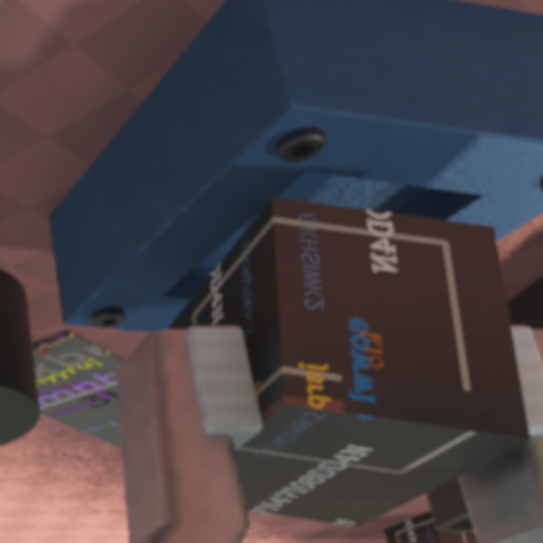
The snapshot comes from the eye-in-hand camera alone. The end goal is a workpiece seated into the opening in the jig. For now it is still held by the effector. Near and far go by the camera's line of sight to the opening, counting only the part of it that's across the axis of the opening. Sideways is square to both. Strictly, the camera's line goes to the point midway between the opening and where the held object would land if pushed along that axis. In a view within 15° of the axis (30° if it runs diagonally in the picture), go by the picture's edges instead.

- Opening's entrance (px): [307, 250]
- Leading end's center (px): [311, 282]
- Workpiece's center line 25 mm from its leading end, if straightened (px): [352, 448]
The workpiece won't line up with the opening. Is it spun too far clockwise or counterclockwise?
It's spun 11° too far counterclockwise.
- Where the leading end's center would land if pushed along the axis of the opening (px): [297, 227]
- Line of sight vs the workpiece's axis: 58°
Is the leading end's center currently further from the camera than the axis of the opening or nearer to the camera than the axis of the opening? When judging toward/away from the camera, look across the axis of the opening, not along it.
Nearer
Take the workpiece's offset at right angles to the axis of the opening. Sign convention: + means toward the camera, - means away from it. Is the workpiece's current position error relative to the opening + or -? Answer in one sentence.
The error is +.
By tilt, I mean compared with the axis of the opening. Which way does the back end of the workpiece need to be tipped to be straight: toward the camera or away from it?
The back end needs to be tipped away from the camera.
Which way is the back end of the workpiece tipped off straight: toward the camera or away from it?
The back end is tipped toward the camera.
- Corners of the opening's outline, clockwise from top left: [160, 296], [306, 171], [484, 195], [308, 311]
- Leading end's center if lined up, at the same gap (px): [320, 303]
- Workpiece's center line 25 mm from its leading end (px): [323, 444]
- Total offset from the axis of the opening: 7.9 mm
